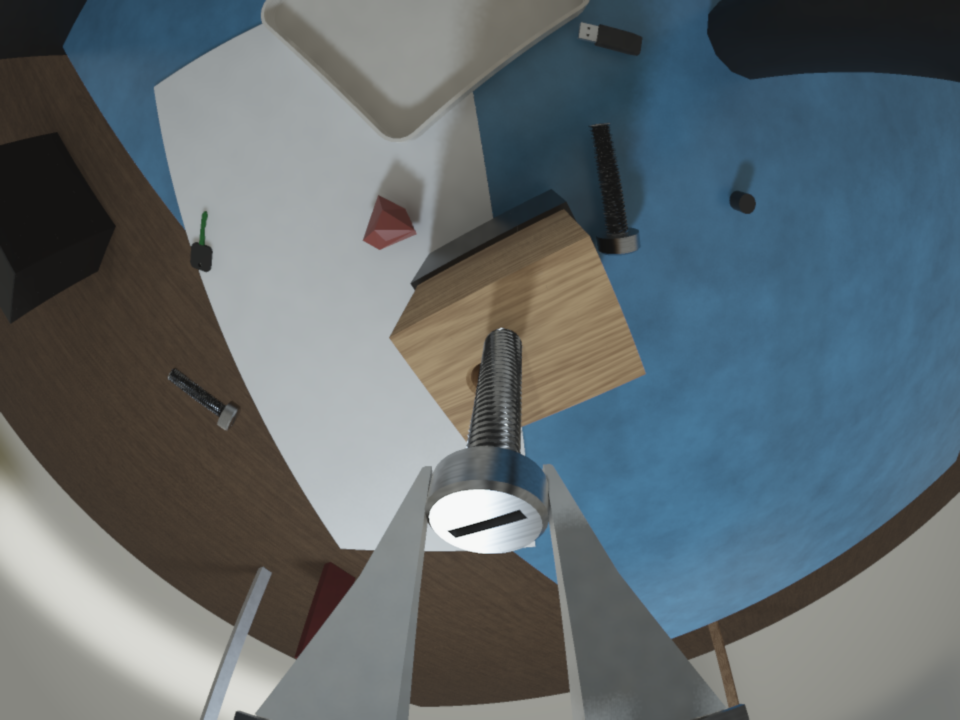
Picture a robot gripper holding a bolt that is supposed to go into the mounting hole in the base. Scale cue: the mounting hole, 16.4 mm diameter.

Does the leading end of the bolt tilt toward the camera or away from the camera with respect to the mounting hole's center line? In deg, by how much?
Toward, 1.9°
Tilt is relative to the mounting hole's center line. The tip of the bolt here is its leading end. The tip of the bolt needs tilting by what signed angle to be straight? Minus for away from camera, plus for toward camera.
-1.9°
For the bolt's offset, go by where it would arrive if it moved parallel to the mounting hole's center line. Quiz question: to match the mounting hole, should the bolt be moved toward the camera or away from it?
Away from it
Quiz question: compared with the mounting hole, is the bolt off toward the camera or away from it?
Toward it
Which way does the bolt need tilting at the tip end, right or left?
Left
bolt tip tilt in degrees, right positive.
2.6
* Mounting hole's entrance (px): (489, 379)
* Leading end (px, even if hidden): (503, 344)
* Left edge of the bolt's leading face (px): (485, 343)
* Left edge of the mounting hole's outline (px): (470, 378)
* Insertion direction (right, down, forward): [0.05, -0.50, 0.86]
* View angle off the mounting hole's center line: 33.0°
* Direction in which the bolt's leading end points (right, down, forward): [0.09, -0.53, 0.84]
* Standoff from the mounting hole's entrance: 3 mm
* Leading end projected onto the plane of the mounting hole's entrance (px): (503, 340)
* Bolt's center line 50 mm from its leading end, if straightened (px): (503, 421)
